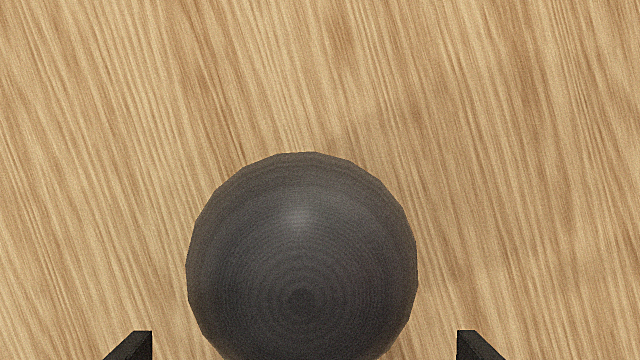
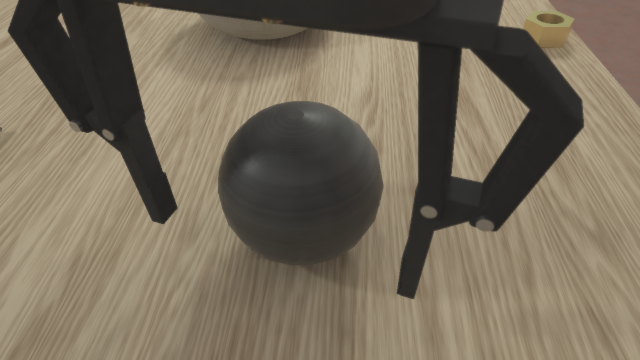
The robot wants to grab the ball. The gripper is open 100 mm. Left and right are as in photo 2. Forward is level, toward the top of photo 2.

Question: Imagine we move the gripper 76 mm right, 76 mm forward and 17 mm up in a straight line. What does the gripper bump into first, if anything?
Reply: The ball
